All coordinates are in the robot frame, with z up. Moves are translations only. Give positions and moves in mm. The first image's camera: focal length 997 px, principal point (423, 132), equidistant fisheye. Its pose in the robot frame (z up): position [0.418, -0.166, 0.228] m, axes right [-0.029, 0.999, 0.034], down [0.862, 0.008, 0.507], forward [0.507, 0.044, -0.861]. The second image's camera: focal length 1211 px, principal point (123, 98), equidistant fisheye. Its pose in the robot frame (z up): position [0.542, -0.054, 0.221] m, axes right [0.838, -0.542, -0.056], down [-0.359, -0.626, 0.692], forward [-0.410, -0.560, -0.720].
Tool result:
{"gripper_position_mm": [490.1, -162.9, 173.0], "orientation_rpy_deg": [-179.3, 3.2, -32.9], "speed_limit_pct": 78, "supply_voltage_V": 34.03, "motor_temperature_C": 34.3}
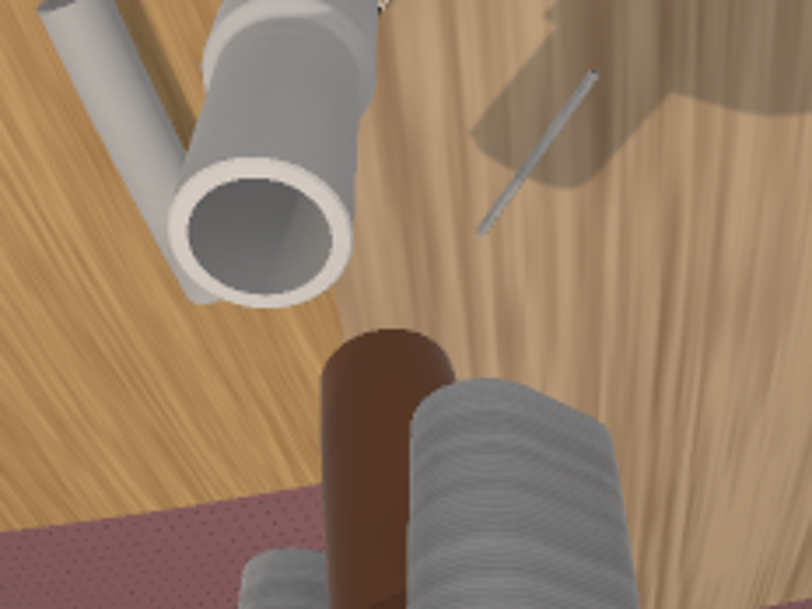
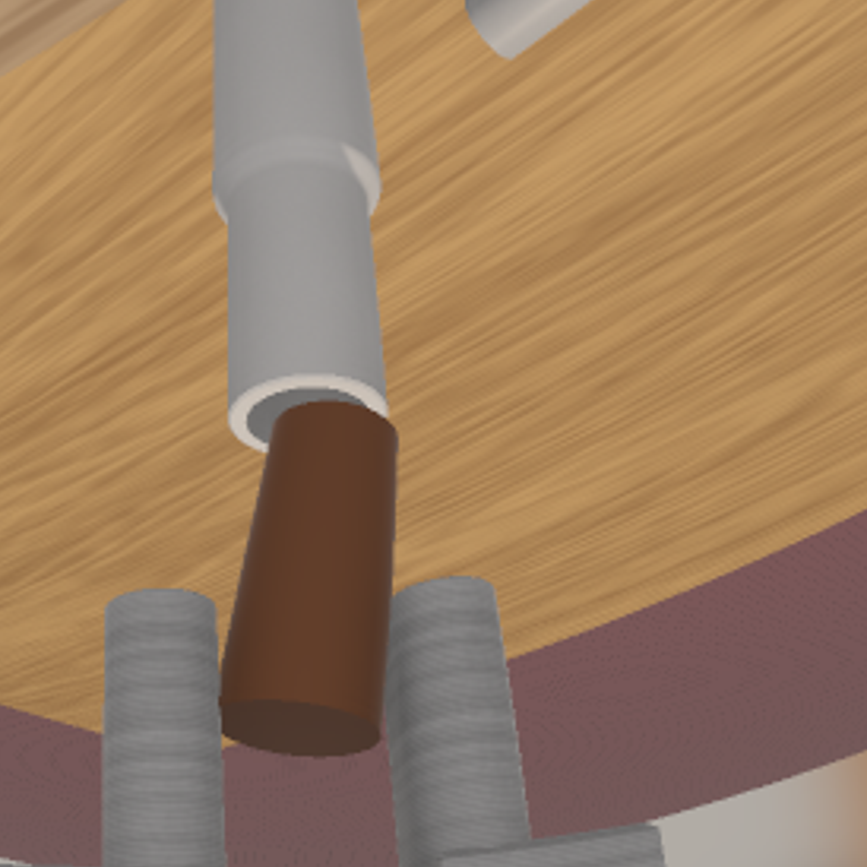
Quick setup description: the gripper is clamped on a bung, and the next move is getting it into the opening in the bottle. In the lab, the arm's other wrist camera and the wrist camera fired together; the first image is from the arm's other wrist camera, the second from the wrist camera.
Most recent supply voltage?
34.03 V
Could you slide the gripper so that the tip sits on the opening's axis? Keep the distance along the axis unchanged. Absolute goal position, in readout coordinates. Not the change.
[480.2, -177.2, 173.0]
